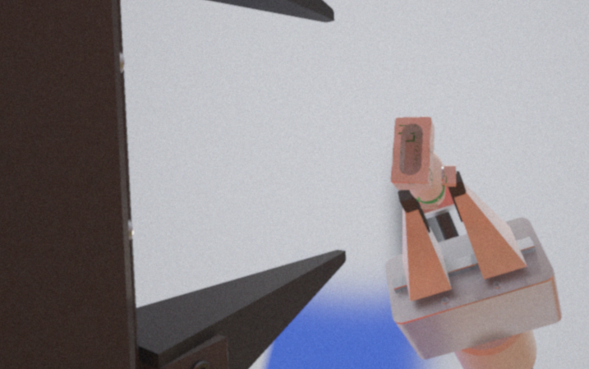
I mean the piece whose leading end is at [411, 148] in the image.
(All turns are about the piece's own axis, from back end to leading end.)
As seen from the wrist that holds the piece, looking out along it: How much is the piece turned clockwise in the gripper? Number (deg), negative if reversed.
-20
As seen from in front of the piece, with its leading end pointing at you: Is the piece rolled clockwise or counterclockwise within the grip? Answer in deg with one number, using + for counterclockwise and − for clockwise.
-20
